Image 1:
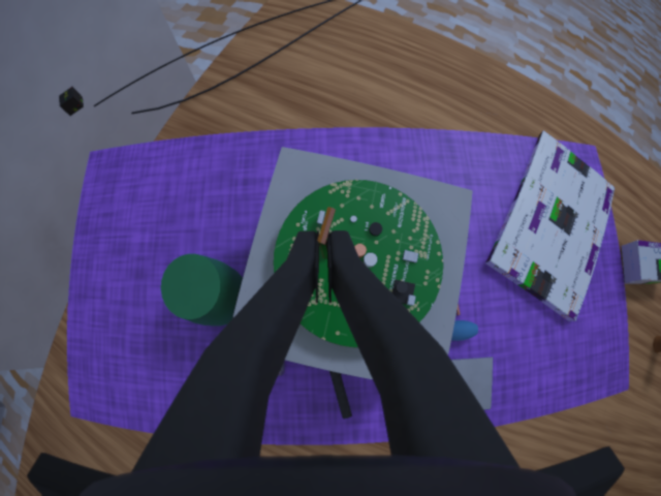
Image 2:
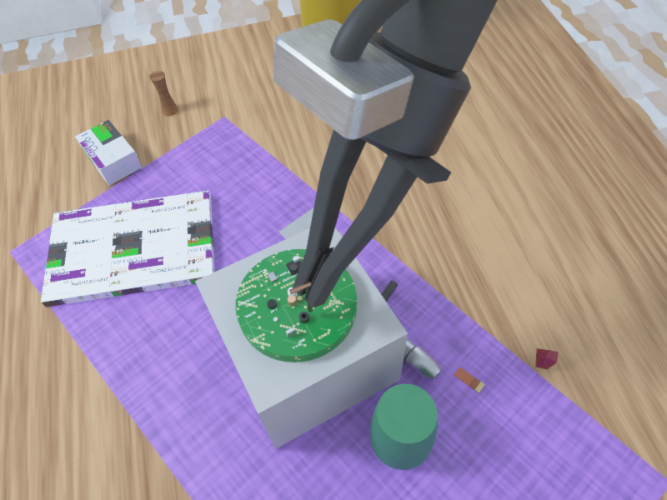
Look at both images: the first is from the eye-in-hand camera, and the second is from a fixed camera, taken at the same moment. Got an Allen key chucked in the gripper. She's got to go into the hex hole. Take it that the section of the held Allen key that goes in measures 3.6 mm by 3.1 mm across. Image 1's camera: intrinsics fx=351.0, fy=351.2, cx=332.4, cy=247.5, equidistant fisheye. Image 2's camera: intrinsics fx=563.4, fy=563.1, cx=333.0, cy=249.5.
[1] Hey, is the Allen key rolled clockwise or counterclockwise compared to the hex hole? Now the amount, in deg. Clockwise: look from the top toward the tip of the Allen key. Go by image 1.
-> Unclear from this view: probably between 19° clockwise and 16° counterclockwise. I'd look again from closer, or from another side.
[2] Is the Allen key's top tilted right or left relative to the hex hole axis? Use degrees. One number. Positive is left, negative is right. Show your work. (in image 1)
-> Tip at (325, 256)
30 mm back along its center line: (323, 242)
If it were straight, that would be at (325, 241)
The difference has a component of 2.1 px left
At about 2.49 px/mm, that's 2.1 / 2.49 = 0.8 mm
Its top leans asin(0.8 / 30) = 2° that way, so its tip points right
So: 2
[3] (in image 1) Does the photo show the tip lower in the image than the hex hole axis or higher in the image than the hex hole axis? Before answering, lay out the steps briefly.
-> Tip at (325, 256), hex hole at (327, 246)
Gap along the axis ≈ 2.3 mm
Pushed straight in, it lands at (325, 257)
Its miss has a component of 10.8 px down in the image
Scale that way ≈ 1.98 px/mm
Offset = 10.8 / 1.98 = 5.5 mm
So: lower
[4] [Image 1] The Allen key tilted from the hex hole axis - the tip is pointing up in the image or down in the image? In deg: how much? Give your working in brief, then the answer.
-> Tip at (325, 256)
30 mm back along its center line: (323, 242)
If it were straight, that would be at (325, 241)
The difference has a component of 1.3 px down in the image
At about 2.42 px/mm, that's 1.3 / 2.42 = 0.5 mm
Its top leans asin(0.5 / 30) = 1° that way, so its tip points up in the image
So: 1° up
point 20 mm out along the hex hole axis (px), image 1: (327, 236)
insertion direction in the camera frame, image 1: [-0.01, 0.22, 0.98]
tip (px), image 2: (310, 310)
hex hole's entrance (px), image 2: (303, 315)
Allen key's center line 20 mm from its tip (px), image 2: (309, 296)
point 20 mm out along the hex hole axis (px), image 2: (301, 302)
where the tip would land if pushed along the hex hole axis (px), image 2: (310, 311)
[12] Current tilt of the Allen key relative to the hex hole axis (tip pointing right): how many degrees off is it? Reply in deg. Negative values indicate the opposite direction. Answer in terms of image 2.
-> -2
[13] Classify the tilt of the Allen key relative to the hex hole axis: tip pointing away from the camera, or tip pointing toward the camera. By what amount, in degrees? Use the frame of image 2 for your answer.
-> 1° away
